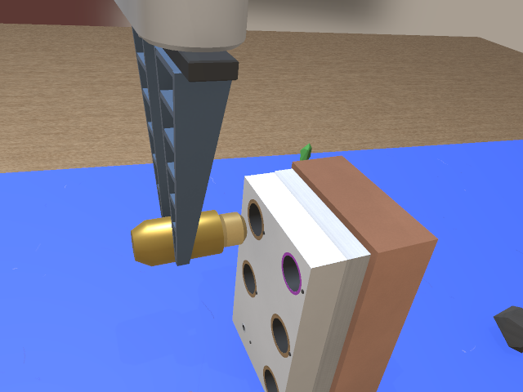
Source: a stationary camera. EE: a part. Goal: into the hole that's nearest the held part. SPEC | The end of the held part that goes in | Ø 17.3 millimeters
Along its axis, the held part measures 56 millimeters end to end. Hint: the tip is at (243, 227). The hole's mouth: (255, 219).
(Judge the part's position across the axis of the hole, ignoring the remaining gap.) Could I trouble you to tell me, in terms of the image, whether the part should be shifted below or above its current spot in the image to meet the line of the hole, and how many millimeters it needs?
Above, 2.8 mm
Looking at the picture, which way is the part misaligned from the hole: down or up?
Down
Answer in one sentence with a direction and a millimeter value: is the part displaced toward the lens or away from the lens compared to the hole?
It is displaced 2.6 mm away from the lens.
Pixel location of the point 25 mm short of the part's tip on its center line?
(196, 235)
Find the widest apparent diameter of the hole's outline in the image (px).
33 px
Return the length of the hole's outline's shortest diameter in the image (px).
12 px
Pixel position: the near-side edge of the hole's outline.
(261, 218)
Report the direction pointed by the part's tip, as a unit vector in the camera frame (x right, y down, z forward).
[0.93, -0.13, 0.35]
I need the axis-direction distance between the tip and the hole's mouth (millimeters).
6.6 mm
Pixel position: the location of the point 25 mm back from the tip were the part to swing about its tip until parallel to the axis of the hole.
(196, 235)
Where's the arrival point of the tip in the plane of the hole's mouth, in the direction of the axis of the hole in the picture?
(254, 225)
